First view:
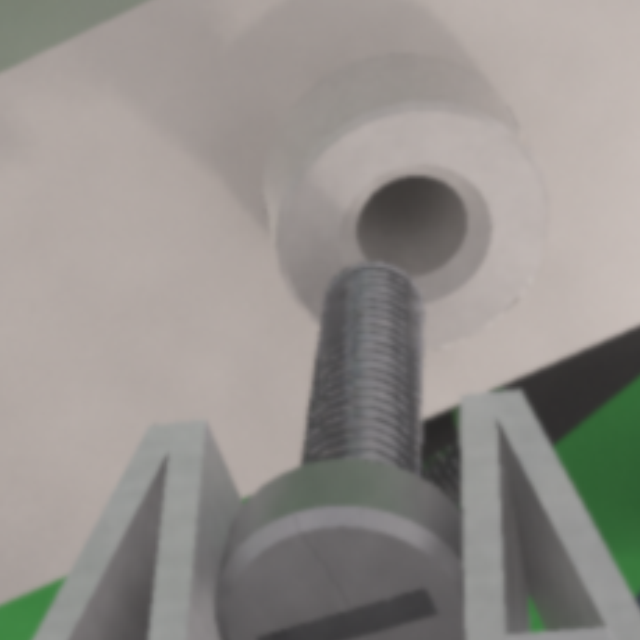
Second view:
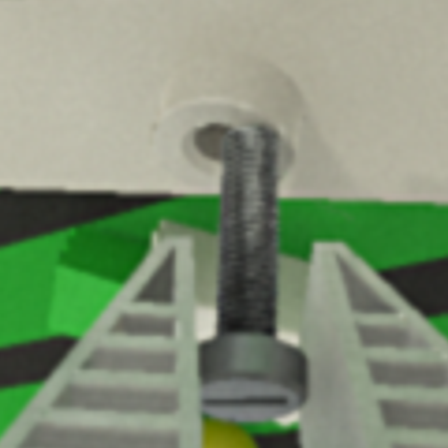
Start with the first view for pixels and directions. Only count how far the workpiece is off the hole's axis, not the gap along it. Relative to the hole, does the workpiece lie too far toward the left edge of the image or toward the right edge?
It lies too far toward the left edge.

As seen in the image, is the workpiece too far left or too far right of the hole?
Too far left

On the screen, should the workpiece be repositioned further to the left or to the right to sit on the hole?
It should be repositioned further to the right.

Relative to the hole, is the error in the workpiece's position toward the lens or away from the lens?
Away from the lens

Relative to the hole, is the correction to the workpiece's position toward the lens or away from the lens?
Toward the lens

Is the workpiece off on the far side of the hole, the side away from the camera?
Yes

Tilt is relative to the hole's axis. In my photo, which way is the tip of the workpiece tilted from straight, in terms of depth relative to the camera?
Away from the camera

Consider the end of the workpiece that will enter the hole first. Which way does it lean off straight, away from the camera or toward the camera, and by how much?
Away from the camera, 6.2°

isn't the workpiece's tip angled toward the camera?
no

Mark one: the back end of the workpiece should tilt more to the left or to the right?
right

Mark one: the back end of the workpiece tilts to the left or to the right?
left
